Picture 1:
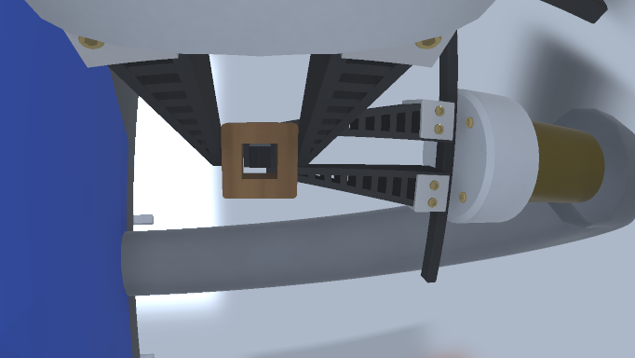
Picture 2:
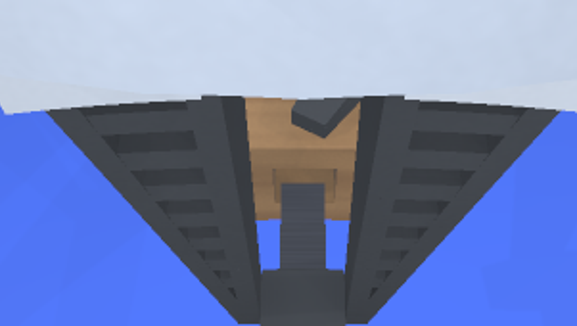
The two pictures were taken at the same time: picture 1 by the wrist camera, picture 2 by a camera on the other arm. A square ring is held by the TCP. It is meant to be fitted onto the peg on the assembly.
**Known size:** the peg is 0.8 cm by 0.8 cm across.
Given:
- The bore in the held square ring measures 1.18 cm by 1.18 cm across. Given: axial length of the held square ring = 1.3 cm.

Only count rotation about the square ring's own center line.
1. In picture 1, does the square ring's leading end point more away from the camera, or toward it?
away

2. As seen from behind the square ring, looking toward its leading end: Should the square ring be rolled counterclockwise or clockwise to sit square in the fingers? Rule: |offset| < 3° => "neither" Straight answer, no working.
neither

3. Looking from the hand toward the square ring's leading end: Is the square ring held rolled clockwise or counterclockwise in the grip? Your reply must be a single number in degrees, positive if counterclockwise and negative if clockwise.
0
